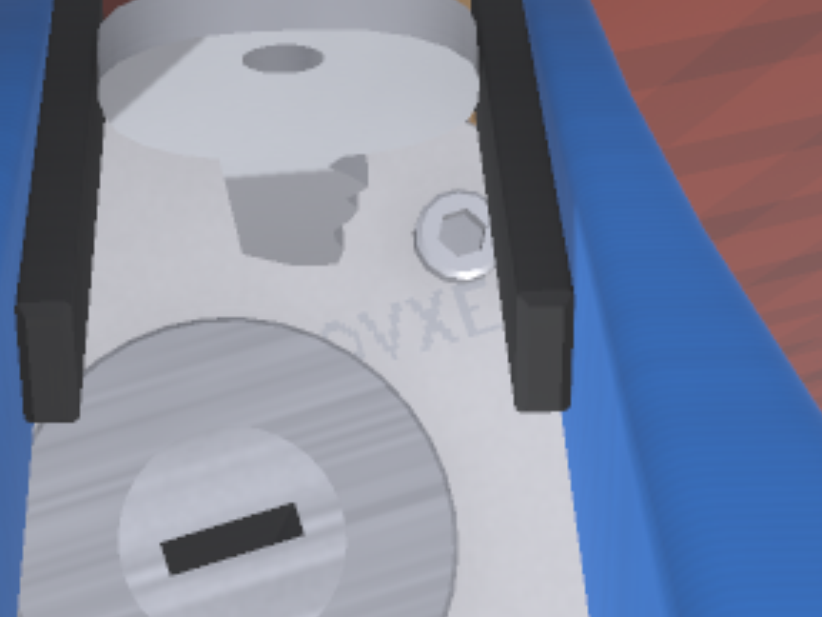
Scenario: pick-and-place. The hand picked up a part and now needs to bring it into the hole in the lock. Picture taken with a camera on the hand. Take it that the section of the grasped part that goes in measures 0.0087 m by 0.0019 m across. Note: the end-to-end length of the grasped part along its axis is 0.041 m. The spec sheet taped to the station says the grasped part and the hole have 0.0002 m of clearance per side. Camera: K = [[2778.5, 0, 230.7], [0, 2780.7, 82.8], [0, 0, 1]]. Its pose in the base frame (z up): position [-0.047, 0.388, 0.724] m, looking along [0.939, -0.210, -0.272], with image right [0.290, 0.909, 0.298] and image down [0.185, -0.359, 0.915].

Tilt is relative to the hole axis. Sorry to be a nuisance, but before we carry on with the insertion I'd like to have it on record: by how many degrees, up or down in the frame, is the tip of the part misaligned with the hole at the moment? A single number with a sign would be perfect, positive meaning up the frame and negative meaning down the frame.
-2°
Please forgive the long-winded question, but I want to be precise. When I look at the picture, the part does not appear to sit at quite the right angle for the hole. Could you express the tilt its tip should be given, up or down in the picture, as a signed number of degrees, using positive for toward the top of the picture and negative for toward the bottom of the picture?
+2°
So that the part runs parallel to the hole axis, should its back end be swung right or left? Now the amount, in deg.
right, 7 degrees
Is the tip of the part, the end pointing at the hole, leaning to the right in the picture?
Yes
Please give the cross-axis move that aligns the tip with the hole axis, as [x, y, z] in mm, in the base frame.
[-3.2, -8.2, 13.7]
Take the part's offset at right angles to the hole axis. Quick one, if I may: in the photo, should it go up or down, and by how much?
Down, 15.7 mm
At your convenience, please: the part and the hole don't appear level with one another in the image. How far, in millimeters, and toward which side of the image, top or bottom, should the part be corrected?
Toward the bottom, 15.7 mm
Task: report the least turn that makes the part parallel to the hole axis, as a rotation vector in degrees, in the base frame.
[2, 4, -6]
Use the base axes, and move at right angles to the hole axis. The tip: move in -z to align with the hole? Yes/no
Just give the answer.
no
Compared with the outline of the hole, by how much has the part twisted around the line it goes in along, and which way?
Clockwise, 16°.
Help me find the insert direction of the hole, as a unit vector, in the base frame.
[0.93, -0.36, 0.00]
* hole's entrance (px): (232, 539)
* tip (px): (315, 250)
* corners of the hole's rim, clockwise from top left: (159, 542), (294, 501), (304, 535), (170, 576)
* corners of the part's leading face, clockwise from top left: (294, 237), (336, 235), (337, 264), (295, 266)
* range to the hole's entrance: 18.1 cm
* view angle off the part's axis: 17 degrees
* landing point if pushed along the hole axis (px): (298, 300)
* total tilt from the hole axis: 8 degrees
